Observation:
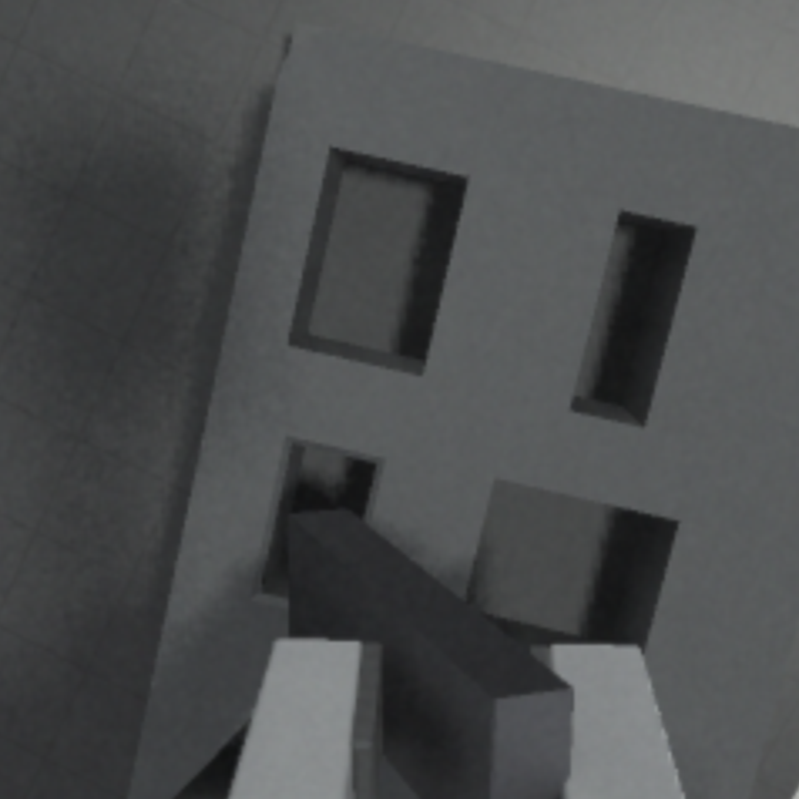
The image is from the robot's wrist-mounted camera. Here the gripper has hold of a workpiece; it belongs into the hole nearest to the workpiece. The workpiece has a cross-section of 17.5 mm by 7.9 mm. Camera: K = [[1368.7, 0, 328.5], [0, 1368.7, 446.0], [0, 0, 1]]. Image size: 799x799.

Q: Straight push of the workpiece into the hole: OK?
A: Not yet. Swing the workpiece's tail end 24° left and 5° up in the image, pivoting on its tip. Twist it 13° clockwise, as seen from its tail end. Move the workpiece 4.0 mm up in the image. Then push it straight in.
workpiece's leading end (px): (317, 575)
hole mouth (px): (316, 529)
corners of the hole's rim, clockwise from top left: (291, 444), (376, 464), (342, 614), (258, 594)
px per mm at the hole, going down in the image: 7.2
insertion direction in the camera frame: [0.09, -0.14, 0.99]
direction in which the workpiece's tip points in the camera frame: [-0.32, -0.22, 0.92]

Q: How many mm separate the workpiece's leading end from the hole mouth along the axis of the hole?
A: Can't tell exactly when looking along the axis: probably 1 to 21 mm. A side view would help.
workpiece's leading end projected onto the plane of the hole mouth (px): (324, 558)
